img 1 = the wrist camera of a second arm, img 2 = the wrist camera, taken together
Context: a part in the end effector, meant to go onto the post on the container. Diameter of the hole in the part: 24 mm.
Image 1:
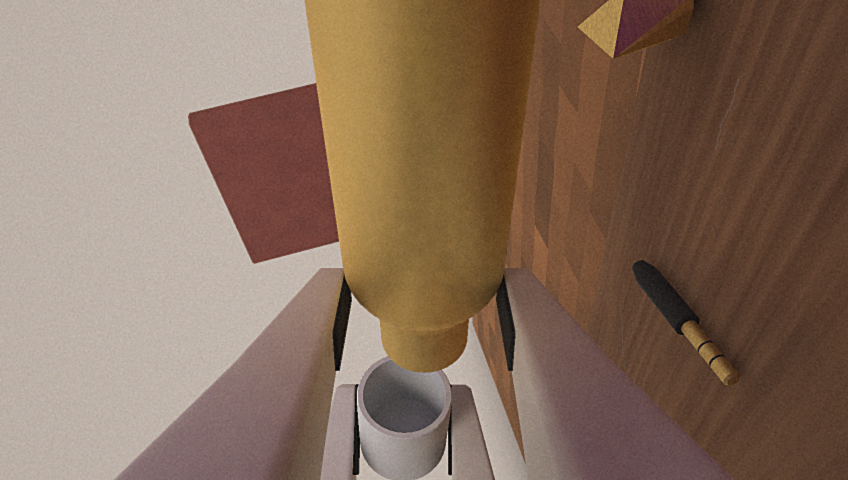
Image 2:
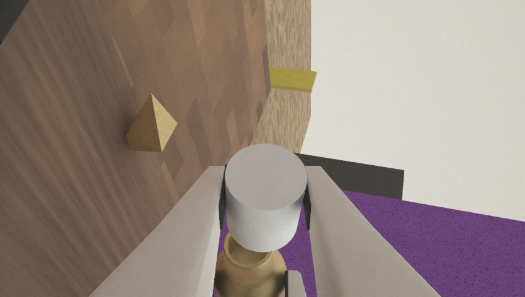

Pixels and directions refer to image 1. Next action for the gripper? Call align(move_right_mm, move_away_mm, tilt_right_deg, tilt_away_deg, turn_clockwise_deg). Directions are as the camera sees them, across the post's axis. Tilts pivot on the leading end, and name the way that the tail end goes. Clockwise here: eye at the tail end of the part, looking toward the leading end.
align(5.9, 2.2, 2, 0, 0)
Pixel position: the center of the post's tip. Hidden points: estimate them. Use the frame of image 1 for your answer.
(424, 335)
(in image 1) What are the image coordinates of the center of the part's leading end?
(404, 393)
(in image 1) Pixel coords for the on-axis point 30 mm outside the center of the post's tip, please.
(424, 393)
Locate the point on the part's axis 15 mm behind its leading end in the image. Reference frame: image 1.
(403, 418)
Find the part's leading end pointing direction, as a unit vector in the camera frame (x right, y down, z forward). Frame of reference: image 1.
[0.04, -0.66, -0.75]
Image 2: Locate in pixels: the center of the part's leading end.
(262, 219)
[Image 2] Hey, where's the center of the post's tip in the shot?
(248, 244)
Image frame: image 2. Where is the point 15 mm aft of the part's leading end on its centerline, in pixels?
(264, 198)
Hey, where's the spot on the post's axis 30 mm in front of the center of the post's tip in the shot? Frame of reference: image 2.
(247, 208)
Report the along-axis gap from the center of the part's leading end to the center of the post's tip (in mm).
26
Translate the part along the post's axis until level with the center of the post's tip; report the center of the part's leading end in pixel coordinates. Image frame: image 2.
(261, 249)
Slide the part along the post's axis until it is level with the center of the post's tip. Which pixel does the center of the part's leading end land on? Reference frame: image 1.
(402, 343)
